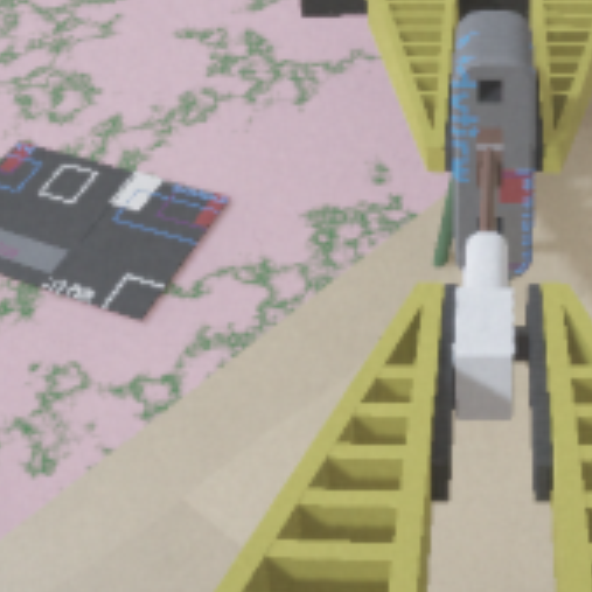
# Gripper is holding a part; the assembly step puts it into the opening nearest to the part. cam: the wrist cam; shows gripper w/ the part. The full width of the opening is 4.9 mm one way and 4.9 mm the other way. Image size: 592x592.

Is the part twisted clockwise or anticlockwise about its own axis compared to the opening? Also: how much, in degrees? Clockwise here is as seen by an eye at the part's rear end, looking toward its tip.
Can't tell exactly from this view: probably between 16.0° clockwise and 24.0° anticlockwise. A closer look or another angle would help.
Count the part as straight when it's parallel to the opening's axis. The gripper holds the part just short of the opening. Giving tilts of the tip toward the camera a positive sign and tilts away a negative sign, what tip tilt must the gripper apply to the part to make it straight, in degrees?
+5.2°
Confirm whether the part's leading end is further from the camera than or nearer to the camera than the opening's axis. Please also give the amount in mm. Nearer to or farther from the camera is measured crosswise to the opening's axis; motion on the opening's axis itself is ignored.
0.0 mm
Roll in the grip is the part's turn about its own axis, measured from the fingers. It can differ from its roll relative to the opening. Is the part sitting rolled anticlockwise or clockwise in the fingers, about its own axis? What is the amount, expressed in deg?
Can't tell exactly from this view: probably between 30.0° clockwise and 11.0° anticlockwise. A closer look or another angle would help.
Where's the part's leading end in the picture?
[489, 138]
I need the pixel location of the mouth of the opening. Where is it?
[490, 91]
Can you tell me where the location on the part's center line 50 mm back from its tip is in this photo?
[486, 269]
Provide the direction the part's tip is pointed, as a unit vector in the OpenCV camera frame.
[0.02, -0.41, 0.91]
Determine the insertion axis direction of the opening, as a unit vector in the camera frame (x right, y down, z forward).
[0.01, -0.49, 0.87]
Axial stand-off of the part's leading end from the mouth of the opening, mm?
19.9 mm
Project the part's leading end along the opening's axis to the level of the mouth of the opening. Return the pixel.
[490, 91]
